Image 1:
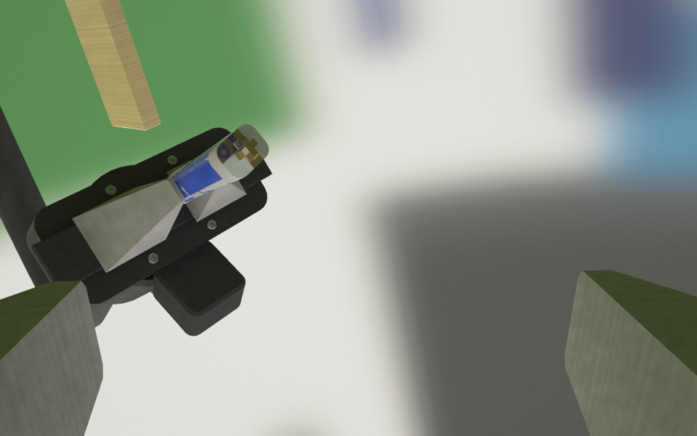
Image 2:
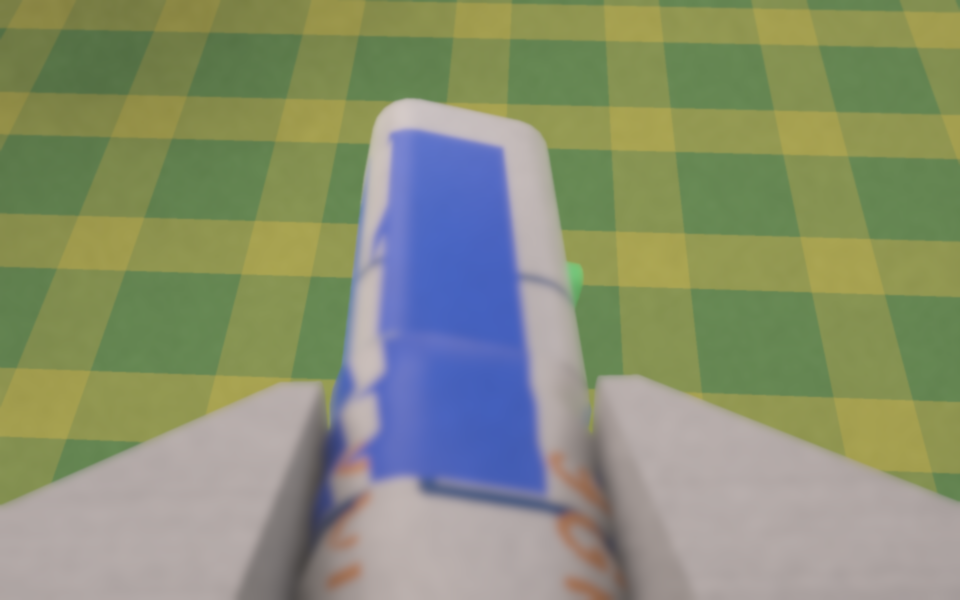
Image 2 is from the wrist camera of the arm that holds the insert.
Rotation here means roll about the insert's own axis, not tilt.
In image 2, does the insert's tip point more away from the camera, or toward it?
away
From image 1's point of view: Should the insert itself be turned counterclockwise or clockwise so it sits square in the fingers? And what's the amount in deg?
clockwise, 13 degrees
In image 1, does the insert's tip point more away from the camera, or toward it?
toward
